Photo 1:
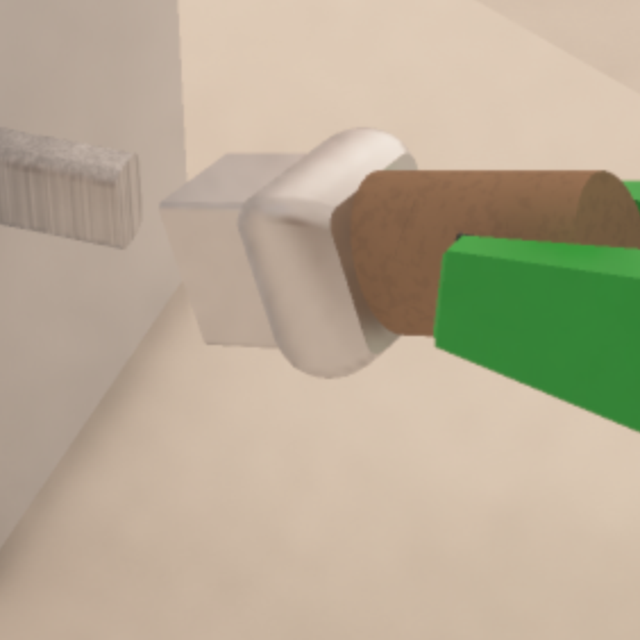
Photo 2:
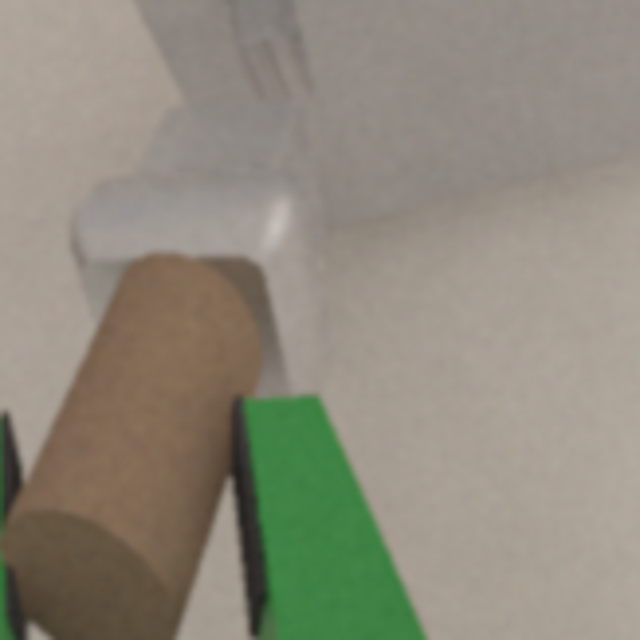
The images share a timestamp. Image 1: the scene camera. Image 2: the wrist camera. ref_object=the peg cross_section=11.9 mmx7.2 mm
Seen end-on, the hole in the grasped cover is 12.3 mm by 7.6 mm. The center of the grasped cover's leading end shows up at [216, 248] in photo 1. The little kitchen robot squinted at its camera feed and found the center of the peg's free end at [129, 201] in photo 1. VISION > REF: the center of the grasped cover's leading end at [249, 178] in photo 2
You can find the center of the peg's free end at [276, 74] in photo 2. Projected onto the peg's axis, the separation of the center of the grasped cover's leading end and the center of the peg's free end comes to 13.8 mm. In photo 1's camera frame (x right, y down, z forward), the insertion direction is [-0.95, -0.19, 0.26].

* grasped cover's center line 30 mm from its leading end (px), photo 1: [411, 253]
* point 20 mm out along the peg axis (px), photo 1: [279, 231]
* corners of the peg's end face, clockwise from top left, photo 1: [138, 147], [143, 225], [120, 256], [115, 177]
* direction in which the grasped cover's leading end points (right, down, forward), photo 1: [-0.78, -0.03, 0.62]
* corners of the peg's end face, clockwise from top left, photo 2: [232, 48], [293, 30], [318, 98], [260, 114]
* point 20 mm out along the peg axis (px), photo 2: [303, 206]
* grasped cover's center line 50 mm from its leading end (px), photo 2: [116, 523]
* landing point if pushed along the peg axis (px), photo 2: [233, 88]
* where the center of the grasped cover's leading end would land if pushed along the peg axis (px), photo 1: [112, 227]

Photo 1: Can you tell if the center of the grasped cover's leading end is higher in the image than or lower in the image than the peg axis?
lower

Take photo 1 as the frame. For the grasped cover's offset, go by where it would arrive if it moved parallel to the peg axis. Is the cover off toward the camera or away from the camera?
toward the camera

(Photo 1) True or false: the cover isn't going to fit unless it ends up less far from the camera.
False

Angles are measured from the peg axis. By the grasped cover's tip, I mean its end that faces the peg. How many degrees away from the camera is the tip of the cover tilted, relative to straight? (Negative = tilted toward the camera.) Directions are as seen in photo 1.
24°

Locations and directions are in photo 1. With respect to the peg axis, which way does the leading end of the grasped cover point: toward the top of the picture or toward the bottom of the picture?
down

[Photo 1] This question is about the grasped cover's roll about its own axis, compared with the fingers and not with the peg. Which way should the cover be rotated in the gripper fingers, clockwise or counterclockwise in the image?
Clockwise

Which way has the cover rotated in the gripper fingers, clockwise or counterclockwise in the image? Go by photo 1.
Counterclockwise

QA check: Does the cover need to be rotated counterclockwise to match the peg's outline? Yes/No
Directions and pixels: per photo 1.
Yes
